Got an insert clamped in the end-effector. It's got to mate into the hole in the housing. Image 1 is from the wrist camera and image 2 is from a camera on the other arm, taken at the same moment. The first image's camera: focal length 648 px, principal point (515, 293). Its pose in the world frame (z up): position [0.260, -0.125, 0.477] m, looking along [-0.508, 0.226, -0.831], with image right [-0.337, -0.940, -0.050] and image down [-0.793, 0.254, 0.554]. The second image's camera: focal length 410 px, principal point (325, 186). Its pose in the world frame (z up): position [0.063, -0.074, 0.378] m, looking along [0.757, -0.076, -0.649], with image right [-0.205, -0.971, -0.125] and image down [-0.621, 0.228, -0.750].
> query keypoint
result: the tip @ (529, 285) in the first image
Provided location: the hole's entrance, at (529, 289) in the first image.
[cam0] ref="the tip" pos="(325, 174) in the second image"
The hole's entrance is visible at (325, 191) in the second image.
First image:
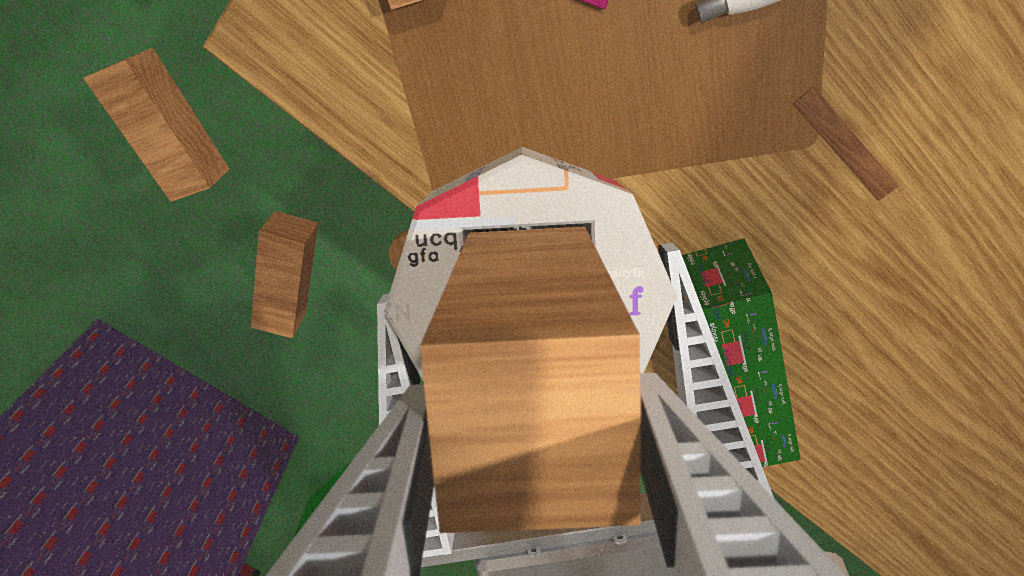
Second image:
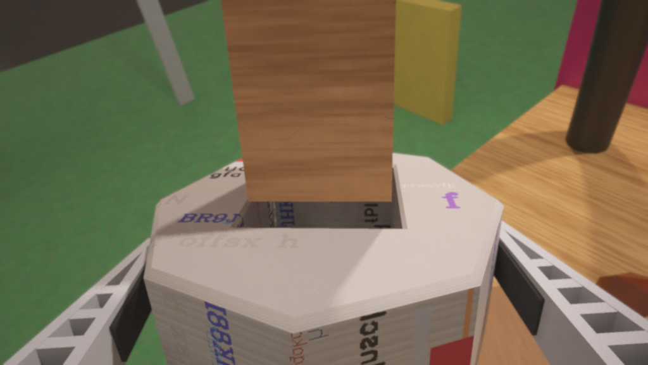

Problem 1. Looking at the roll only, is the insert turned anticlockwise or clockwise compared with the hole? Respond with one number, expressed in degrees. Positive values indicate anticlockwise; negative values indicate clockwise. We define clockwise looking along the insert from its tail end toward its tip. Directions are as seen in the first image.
0
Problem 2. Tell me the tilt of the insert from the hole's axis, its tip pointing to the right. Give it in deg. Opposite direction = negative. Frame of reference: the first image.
0
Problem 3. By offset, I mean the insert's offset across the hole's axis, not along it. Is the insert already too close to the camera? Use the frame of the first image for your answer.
Yes
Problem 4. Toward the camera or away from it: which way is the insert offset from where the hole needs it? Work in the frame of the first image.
Toward
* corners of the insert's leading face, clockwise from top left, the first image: (468, 232), (584, 226), (587, 336), (477, 341)
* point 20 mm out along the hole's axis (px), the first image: (530, 307)
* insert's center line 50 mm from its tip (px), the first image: (531, 339)
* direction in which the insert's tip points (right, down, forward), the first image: [0.01, -0.28, 0.96]
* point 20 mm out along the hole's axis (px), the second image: (321, 123)
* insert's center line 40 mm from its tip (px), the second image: (318, 26)
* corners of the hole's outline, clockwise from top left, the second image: (270, 165), (393, 164), (403, 227), (234, 225)
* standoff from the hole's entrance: 4.3 mm
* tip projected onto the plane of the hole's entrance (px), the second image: (326, 187)
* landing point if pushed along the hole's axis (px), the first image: (529, 282)
